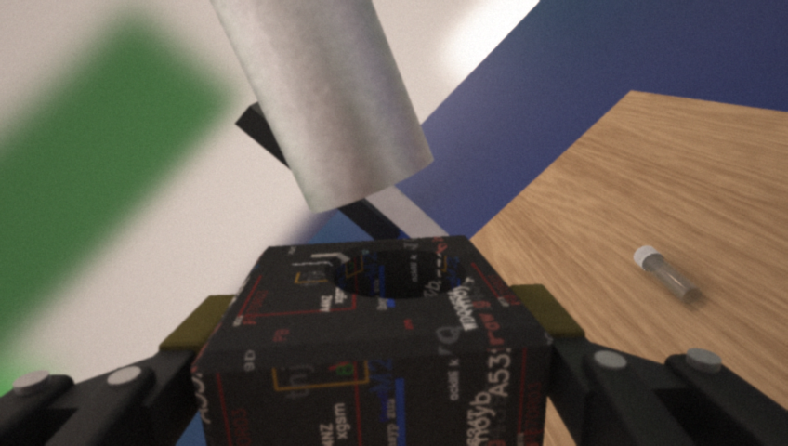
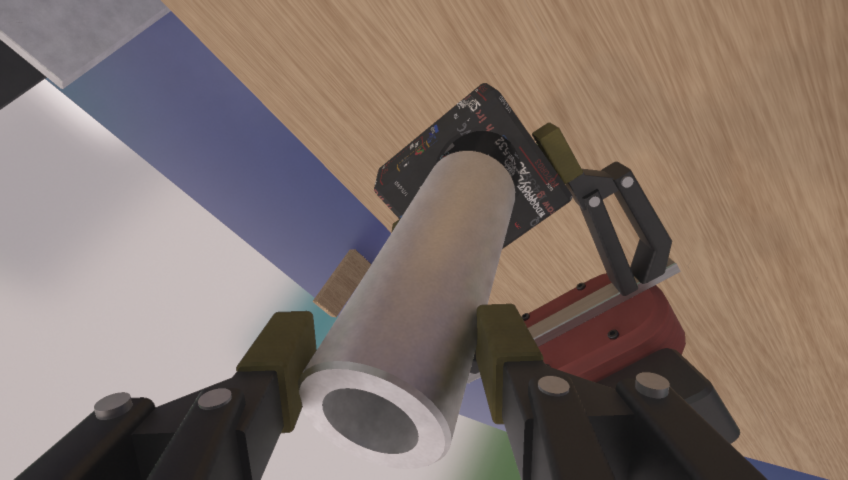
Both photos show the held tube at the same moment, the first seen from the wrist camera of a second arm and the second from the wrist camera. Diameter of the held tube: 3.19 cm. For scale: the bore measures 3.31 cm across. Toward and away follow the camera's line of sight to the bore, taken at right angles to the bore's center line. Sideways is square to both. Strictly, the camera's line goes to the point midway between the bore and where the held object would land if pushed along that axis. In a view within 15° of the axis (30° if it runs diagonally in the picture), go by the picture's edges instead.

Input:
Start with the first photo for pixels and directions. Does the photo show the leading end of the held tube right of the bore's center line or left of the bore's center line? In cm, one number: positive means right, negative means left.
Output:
-0.60
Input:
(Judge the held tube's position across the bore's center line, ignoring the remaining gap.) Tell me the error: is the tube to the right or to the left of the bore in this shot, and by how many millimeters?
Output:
To the left, 6.0 millimeters
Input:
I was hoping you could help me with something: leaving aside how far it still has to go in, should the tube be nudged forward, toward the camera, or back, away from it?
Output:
forward
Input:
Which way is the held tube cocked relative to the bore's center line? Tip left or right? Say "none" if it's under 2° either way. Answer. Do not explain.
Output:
Right
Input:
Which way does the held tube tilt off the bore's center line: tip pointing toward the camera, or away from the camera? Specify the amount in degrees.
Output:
Toward, 3°
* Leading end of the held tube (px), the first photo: [371, 184]
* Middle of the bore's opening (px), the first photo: [399, 264]
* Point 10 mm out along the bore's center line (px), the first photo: [398, 226]
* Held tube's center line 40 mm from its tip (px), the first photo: [299, 17]
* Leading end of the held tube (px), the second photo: [470, 192]
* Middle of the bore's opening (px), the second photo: [480, 173]
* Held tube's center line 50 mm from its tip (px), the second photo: [432, 279]
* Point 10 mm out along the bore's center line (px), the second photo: [484, 181]
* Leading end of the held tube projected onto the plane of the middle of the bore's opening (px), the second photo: [464, 176]
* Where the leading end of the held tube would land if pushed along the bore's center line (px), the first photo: [375, 261]
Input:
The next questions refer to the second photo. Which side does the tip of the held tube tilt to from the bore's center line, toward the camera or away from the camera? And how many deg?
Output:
Toward, 1°
